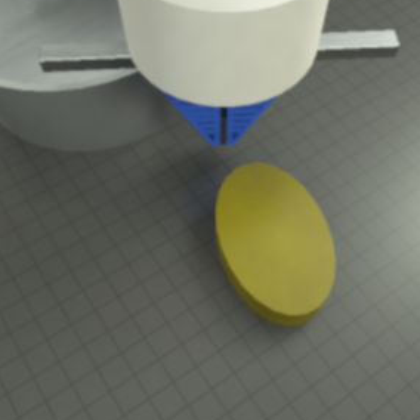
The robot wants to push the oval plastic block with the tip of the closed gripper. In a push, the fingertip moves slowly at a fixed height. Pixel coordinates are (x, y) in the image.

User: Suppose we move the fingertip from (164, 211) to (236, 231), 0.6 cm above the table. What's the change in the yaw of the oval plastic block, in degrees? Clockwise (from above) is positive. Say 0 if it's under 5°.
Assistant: 0
